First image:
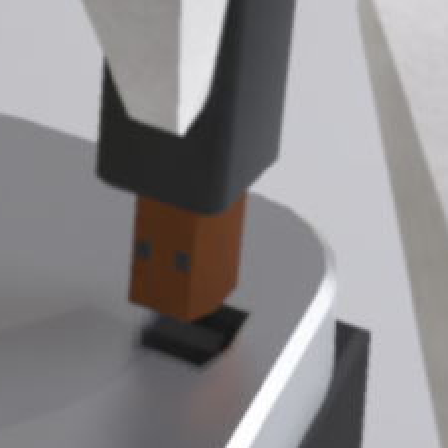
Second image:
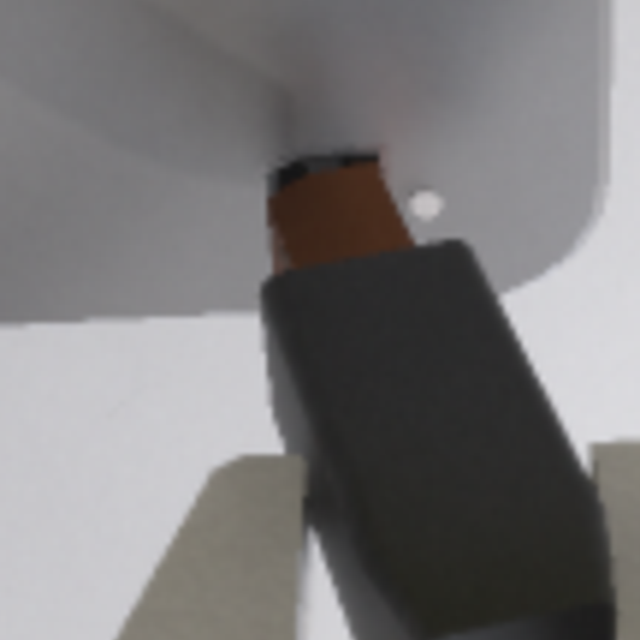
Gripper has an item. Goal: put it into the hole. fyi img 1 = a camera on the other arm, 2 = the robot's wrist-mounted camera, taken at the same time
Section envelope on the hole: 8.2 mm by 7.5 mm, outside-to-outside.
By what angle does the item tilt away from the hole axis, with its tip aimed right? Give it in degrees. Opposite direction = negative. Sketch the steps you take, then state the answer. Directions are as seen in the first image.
Tip at [176, 295]
10 mm back along its center line: [185, 192]
If it were straight, that would be at [175, 209]
The difference has a component of 9.7 px right
At about 12.12 px/mm, that's 9.7 / 12.12 = 0.8 mm
Its rear end leans asin(0.8 / 10) = 5° that way, so its tip points left
=> -5
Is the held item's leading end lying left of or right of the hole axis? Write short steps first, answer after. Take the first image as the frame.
Tip at [176, 295], hole at [188, 326]
Gap along the axis ≈ 3.4 mm
Pushed straight in, it lands at [176, 322]
Its miss has a component of 12.4 px left
Scale that way ≈ 11.63 px/mm
Offset = 12.4 / 11.63 = 1.1 mm
=> Left
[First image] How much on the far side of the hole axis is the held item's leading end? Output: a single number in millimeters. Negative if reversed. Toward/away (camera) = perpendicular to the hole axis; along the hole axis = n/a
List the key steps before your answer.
The first image: tip at [176, 295], hole at [188, 326]
The second image: tip at [323, 222], hole at [326, 206]
Let g be the gap along the axis, d the offset away from the first image's camera, and s the offset to the right in the first image
s ≈ -1.1 mm
In the first image it looks 2.7 mm out along the axis: 0.69 g + 0.72 d = 2.7
In the second image it looks 1.0 mm out along the axis: 0.58 g - 0.42 d + 0.69 s = 1.0
Solving: g = 3.4 mm, d = 0.5 mm
=> 0.5
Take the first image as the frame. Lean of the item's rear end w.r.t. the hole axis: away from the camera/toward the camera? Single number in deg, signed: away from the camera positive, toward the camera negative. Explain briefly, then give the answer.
Tip at [176, 295]
10 mm back along its center line: [185, 192]
If it were straight, that would be at [175, 209]
The difference has a component of 19.8 px away from the camera
At about 8.29 px/mm, that's 19.8 / 8.29 = 2.4 mm
Its rear end leans asin(2.4 / 10) = 14° that way, so its tip points toward the camera
=> 14
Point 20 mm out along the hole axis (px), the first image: [188, 152]
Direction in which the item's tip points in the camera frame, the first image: [-0.04, 0.91, 0.41]
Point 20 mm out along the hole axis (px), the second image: [322, 406]
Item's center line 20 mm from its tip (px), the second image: [404, 410]
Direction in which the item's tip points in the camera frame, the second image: [-0.29, -0.63, 0.72]
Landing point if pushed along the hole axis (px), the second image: [324, 192]
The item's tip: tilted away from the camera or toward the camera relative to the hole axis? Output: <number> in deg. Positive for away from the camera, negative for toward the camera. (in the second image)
3
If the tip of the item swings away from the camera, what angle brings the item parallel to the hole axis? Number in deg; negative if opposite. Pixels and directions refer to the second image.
-3
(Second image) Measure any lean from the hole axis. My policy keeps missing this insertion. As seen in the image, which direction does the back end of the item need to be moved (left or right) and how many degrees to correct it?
Left, 14 degrees
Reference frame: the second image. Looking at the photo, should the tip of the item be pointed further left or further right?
It should be pointed further right.
